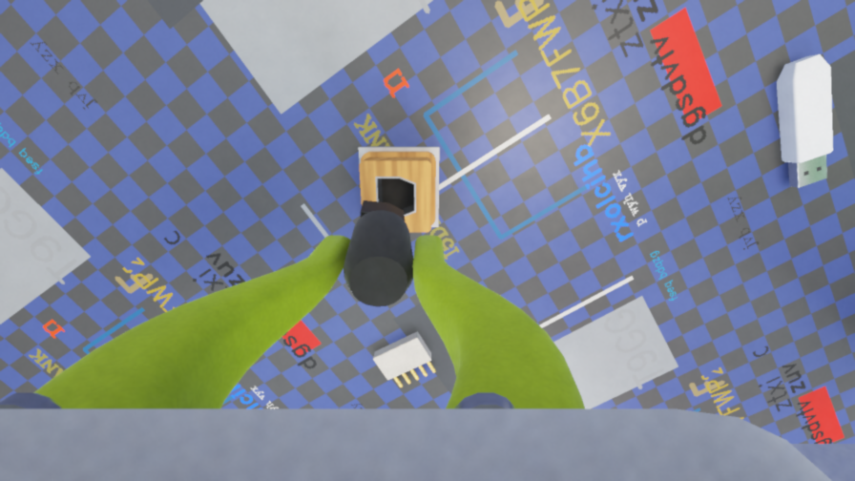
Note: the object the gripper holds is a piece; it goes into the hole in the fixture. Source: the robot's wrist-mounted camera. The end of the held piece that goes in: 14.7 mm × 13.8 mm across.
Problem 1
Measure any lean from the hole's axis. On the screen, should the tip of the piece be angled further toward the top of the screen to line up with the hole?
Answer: No
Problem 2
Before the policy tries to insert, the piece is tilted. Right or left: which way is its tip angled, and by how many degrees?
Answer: Left, 6 degrees
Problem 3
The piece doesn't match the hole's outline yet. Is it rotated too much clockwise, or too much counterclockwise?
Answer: It's rotated too much clockwise.
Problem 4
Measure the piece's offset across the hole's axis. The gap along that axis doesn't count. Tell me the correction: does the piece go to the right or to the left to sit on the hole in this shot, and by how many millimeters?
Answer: To the right, 3.3 millimeters
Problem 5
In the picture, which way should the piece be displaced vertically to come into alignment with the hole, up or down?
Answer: Up
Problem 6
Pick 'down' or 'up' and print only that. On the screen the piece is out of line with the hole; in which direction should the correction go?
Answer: up
